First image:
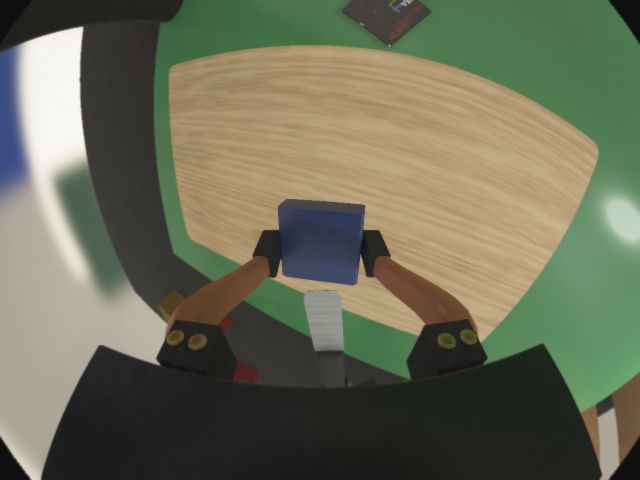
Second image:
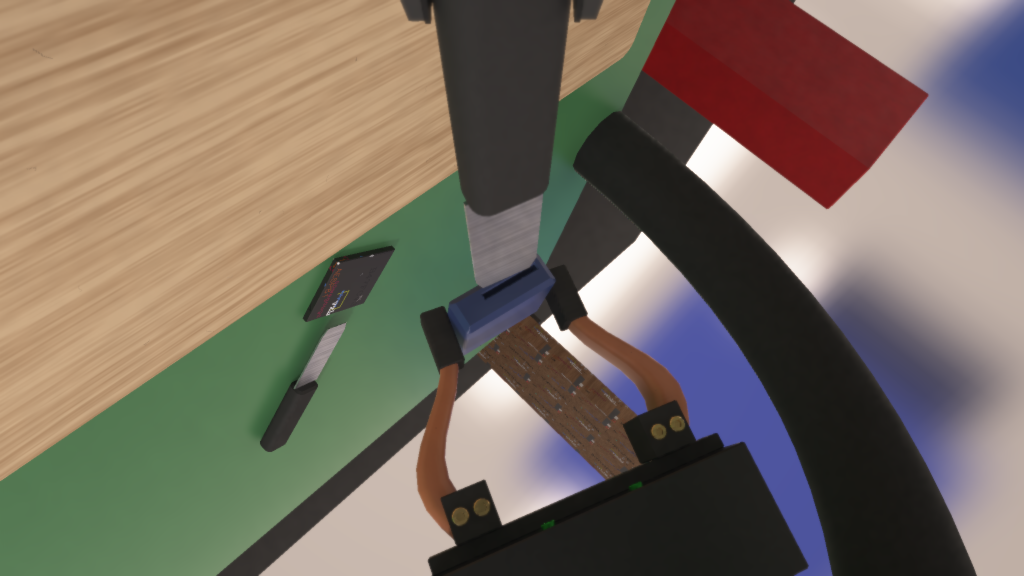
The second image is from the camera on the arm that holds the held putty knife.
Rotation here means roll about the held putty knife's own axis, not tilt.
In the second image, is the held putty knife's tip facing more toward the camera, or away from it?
Away
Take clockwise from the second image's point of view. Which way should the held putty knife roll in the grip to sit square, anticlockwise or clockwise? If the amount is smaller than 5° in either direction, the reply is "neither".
Clockwise
